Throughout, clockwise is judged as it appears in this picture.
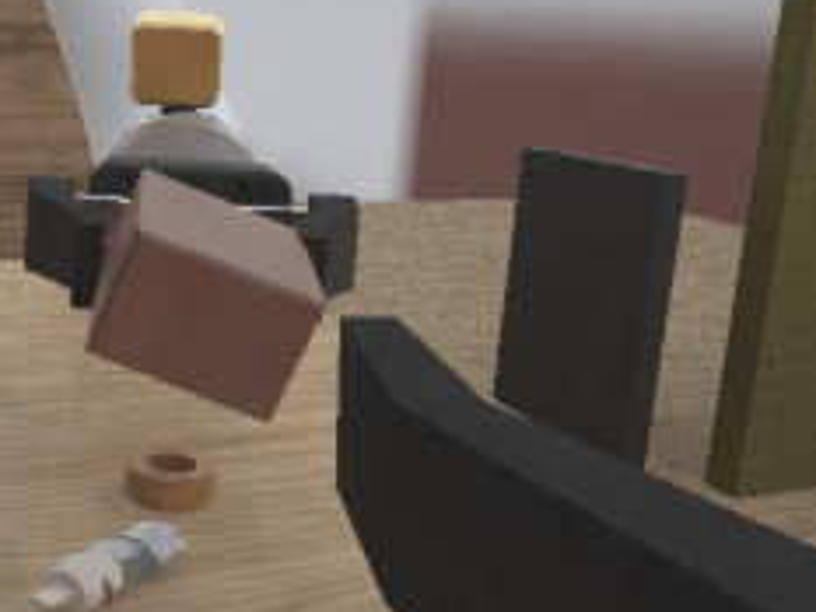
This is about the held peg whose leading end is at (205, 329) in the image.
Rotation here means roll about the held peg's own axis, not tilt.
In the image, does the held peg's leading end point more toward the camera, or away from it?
Toward
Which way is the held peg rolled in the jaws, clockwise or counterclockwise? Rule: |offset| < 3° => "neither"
Clockwise
